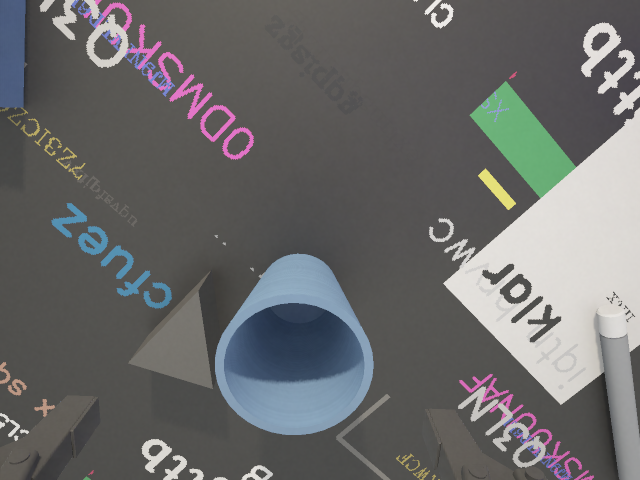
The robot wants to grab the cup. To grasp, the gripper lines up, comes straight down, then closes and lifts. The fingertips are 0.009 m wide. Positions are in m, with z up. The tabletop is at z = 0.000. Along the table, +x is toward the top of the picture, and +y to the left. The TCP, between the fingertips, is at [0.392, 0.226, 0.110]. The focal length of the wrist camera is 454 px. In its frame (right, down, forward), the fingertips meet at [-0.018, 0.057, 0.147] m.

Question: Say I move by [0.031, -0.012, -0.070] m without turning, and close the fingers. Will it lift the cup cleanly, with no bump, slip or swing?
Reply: No.
